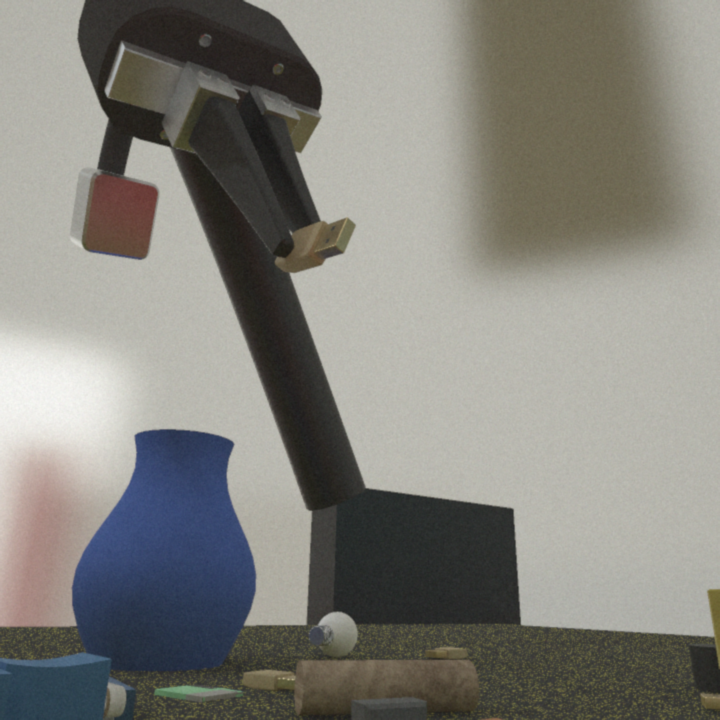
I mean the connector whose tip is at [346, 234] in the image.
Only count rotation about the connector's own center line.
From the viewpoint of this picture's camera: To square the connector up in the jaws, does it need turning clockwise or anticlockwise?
anticlockwise
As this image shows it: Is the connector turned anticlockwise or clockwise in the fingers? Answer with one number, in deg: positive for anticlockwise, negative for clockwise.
-30
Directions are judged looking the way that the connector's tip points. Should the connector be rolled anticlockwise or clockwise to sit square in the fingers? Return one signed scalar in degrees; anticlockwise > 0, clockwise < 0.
-30
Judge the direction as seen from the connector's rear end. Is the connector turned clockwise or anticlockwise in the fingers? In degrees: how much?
30° anticlockwise
